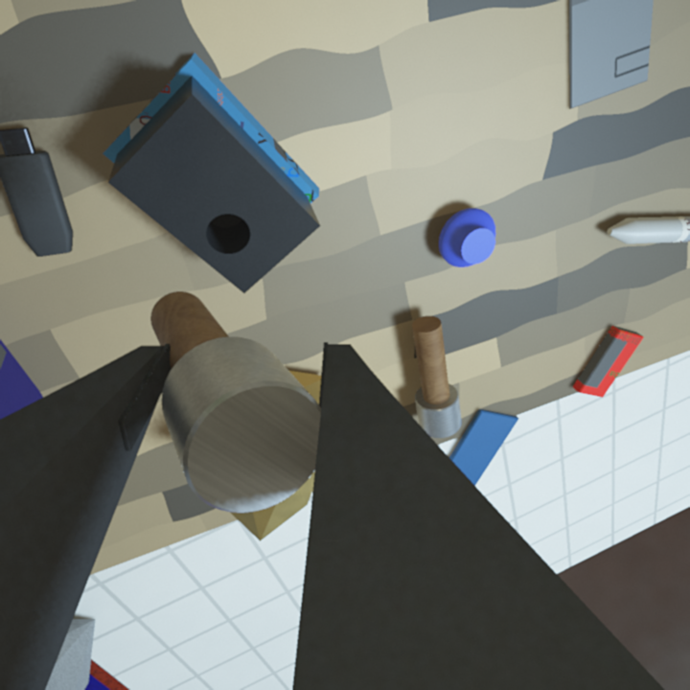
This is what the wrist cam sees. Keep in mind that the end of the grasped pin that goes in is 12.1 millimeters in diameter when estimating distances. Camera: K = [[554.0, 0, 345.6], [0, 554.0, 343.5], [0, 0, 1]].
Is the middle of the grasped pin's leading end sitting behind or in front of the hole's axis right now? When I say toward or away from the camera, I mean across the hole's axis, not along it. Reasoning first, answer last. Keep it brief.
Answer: Tip at x=179, y=317, hole at x=228, y=234
Gap along the axis ≈ 51.1 mm
Pushed straight in, it lands at x=181, y=222
Its miss has a component of 11.9 px toward the viewer
Scale that way ≈ 3.15 px/mm
Offset = 11.9 / 3.15 = 3.8 mm
Final answer: In front
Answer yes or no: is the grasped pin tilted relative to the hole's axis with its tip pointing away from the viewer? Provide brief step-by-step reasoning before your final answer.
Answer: Tip at x=179, y=317
50 mm back along its center line: x=243, y=423
If it were straight, that would be at x=174, y=500
The difference has a component of 55.9 px toward the viewer
At about 4.7 px/mm, that's 55.9 / 4.7 = 11.9 mm
Its back end leans asin(11.9 / 50) = 14° that way, so its tip points away from the viewer
Final answer: Yes
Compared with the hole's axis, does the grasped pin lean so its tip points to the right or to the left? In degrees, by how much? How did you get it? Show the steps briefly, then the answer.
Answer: Tip at x=179, y=317
50 mm back along its center line: x=243, y=423
If it were straight, that would be at x=174, y=500
The difference has a component of 73.6 px to the right
At about 7.04 px/mm, that's 73.6 / 7.04 = 10.5 mm
Its back end leans asin(10.5 / 50) = 12° that way, so its tip points to the left
Final answer: Left, 12 deg
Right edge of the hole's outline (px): x=250, y=234
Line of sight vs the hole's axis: 25 deg
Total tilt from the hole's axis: 18 deg
